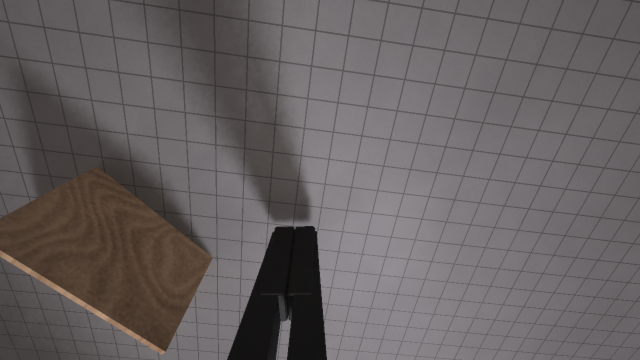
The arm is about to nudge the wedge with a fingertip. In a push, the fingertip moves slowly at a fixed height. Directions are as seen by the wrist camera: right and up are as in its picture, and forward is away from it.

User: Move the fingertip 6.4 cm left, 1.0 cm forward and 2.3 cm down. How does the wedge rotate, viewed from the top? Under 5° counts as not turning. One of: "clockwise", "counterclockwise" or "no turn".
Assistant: clockwise

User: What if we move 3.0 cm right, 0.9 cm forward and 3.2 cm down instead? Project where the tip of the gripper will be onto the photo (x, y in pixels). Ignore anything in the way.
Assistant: (368, 308)

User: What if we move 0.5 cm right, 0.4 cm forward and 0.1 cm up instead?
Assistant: (309, 231)
